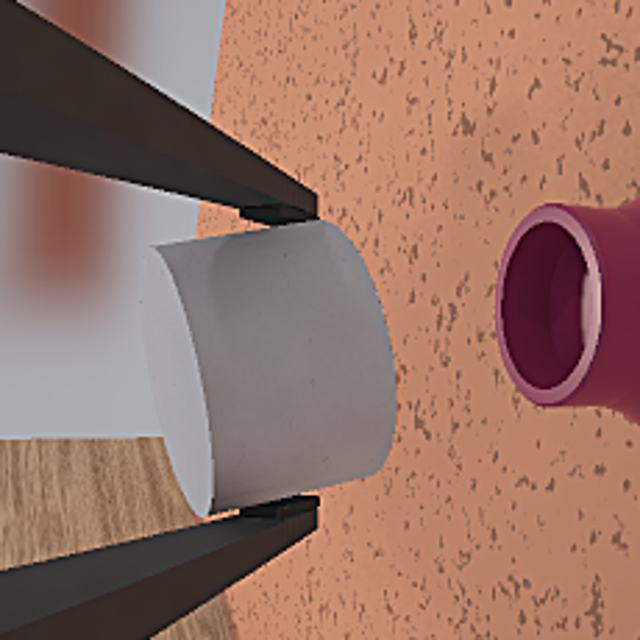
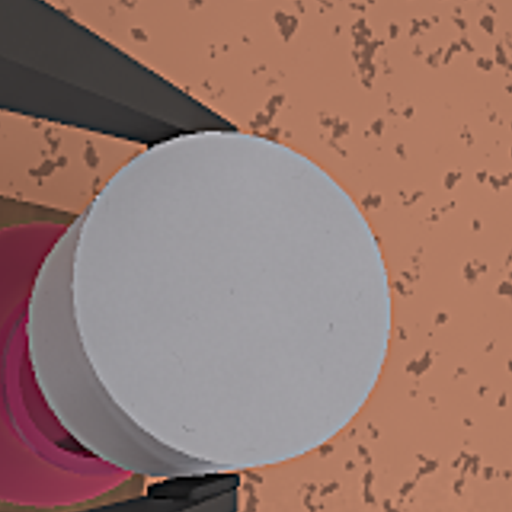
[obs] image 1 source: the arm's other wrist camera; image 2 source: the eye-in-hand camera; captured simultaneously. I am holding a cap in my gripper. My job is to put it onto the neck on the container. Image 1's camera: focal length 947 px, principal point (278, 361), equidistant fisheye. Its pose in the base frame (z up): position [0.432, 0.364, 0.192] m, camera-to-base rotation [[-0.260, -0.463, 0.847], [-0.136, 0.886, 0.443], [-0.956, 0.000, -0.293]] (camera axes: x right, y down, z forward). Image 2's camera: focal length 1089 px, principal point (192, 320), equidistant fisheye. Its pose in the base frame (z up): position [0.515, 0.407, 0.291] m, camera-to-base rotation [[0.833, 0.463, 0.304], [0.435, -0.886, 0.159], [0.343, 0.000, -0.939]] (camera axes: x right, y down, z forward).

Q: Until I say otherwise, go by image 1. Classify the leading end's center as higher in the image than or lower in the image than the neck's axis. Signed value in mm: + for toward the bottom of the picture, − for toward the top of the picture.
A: +8
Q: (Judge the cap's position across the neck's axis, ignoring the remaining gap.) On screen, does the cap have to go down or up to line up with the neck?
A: Up
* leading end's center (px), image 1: (339, 349)
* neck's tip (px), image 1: (543, 305)
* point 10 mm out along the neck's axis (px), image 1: (496, 303)
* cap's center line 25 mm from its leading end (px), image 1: (193, 378)
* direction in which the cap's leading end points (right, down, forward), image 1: [0.94, -0.19, 0.29]
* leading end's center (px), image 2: (169, 333)
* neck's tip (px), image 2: (101, 375)
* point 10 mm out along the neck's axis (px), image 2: (115, 378)
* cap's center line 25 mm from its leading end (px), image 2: (230, 299)
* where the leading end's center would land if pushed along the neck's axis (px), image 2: (98, 331)
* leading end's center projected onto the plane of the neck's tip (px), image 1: (544, 350)
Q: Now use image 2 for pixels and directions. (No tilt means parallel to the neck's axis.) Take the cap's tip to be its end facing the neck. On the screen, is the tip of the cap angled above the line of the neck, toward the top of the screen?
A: No
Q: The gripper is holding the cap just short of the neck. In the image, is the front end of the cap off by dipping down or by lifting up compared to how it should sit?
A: down
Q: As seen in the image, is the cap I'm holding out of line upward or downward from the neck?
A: upward
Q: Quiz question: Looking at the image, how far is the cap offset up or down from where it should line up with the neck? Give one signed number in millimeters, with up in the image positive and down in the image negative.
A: +8 mm
